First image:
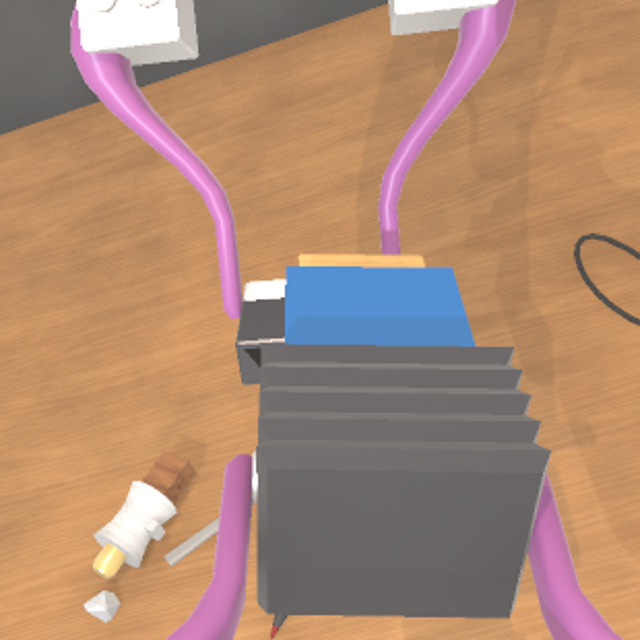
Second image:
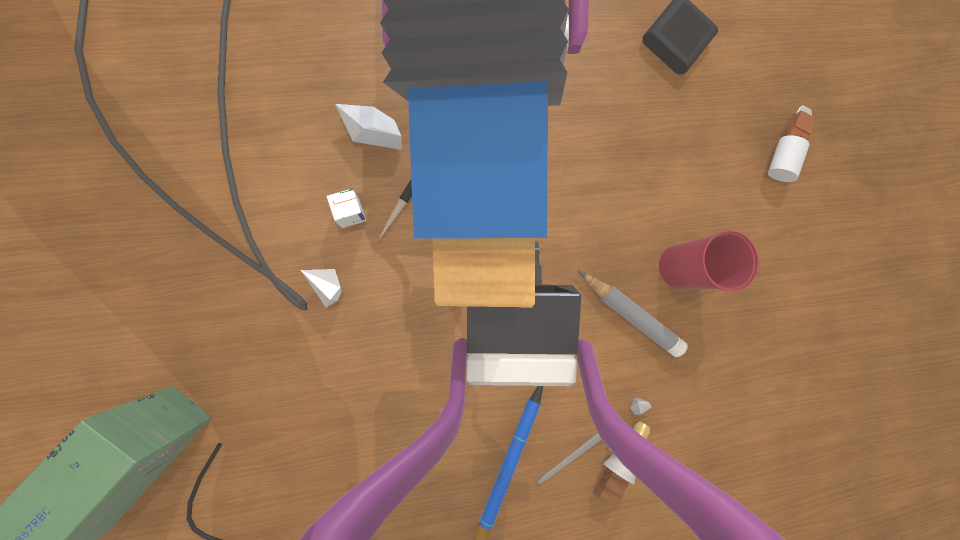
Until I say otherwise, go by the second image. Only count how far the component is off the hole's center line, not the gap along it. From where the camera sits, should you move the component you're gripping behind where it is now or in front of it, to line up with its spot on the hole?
Behind
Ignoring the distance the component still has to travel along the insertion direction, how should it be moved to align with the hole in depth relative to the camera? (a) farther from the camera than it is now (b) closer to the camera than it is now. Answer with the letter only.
a
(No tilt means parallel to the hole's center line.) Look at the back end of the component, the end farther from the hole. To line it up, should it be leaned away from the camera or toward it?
Toward it
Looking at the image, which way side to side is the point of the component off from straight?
Right
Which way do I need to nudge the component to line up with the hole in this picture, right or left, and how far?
Right, 8.1 mm
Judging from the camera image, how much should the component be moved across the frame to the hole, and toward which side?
8.1 mm toward the right
